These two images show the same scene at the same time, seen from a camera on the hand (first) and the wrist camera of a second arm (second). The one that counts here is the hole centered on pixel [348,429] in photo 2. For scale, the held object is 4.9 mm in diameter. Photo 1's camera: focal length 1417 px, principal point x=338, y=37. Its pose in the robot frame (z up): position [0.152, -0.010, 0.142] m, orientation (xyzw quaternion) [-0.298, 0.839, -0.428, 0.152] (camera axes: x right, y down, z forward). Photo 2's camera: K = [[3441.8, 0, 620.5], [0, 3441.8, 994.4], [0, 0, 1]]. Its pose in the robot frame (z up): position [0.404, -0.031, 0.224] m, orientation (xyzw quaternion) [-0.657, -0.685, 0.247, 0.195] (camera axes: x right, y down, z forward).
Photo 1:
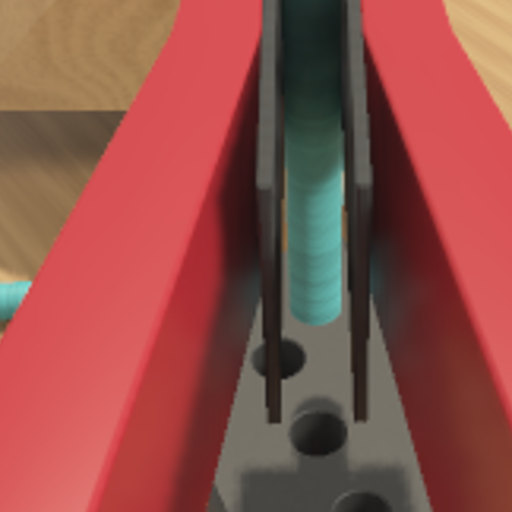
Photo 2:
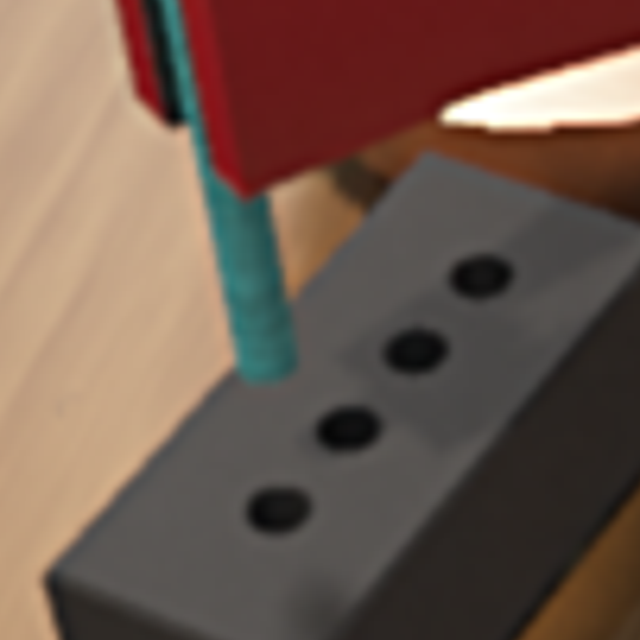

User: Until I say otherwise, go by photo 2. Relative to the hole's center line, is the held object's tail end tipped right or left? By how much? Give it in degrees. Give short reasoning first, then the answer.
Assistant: Leading end at x=267, y=362
10 mm back along its center line: x=248, y=261
If it were straight, that would be at x=248, y=261
The difference has a component of 0.0 px right
At about 13.6 px/mm, that's 0.0 / 13.6 = 0.0 mm
Its tail end leans asin(0.0 / 10) = 0° that way
=> 0°

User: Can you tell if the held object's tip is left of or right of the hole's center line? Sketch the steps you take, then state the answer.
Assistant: Leading end at x=267, y=362, hole at x=348, y=429
Gap along the axis ≈ 10.8 mm
Pushed straight in, it lands at x=286, y=463
Its miss has a component of 67.2 px left
Scale that way ≈ 12.7 px/mm
Offset = 67.2 / 12.7 = 5.3 mm
=> left

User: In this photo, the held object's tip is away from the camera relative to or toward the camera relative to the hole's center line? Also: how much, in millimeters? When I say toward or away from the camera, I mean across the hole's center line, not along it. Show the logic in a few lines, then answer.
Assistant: Photo 2: leading end at x=267, y=362, hole at x=348, y=429
Photo 1: leading end at x=315, y=305, hole at x=317, y=432
Let g be the gap along the axis, d the offset away from photo 2's camera, and s the offset to the right in photo 2
s ≈ -5.3 mm
In photo 2 it looks 5.9 mm out along the axis: 0.72 g + 0.69 d + 0.01 s = 5.9
In photo 1 it looks 11.4 mm out along the axis: 0.62 g - 0.35 d - 0.7 s = 11.4
Solving: g = 10.9 mm, d = -2.7 mm
=> toward, 2.7 mm
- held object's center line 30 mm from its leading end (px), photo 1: x=312, y=44
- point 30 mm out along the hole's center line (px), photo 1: x=314, y=194
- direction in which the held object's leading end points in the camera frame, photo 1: [0.00, 0.81, 0.59]
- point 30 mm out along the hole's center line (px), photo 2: x=298, y=127
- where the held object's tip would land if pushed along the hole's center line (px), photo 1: x=316, y=382
